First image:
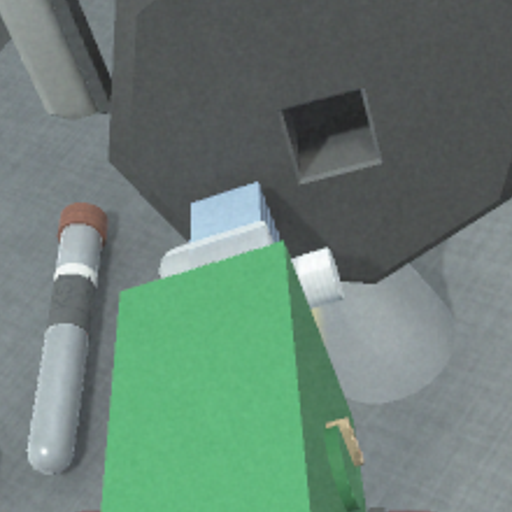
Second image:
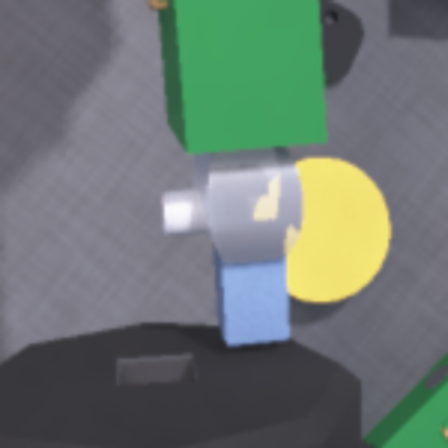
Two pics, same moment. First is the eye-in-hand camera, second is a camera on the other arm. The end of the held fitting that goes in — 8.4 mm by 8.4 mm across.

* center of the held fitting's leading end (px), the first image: (236, 220)
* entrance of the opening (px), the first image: (330, 137)
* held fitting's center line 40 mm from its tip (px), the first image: (245, 439)
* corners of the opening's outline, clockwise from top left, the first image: (281, 112), (361, 91), (378, 160), (301, 180)
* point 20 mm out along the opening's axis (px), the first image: (345, 232)
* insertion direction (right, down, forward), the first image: [-0.03, -0.67, 0.75]
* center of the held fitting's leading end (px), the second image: (252, 332)
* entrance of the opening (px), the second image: (156, 369)
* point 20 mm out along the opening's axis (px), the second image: (146, 218)
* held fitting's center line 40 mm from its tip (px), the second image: (234, 33)
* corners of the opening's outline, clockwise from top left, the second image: (120, 359), (190, 355), (193, 378), (120, 383)
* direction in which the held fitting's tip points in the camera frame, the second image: [0.10, 0.95, 0.28]
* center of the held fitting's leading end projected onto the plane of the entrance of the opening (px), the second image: (253, 346)
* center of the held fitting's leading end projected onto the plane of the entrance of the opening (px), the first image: (235, 211)
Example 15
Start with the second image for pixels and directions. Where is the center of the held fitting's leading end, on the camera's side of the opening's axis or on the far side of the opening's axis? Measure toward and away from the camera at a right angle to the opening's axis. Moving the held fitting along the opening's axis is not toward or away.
far side
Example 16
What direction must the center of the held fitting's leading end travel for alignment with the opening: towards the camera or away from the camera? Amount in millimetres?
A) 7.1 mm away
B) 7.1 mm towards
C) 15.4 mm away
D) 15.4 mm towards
B
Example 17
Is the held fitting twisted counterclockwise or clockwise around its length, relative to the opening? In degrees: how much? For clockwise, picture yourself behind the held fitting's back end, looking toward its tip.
counterclockwise, 3 deg
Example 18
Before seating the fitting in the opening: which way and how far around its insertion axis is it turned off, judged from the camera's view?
counterclockwise 3°
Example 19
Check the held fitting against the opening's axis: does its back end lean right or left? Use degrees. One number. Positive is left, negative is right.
0
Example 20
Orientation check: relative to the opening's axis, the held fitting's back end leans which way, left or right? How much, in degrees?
0 deg
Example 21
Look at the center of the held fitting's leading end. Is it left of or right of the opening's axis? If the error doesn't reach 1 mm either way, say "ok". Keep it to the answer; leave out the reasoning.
right
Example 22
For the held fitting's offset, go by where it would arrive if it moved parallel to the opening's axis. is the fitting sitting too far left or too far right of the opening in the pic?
too far right
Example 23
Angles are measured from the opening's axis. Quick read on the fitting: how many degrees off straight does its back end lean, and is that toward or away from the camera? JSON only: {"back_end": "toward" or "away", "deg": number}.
{"back_end": "toward", "deg": 2}
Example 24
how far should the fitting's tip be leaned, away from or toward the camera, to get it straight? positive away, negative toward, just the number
-2°
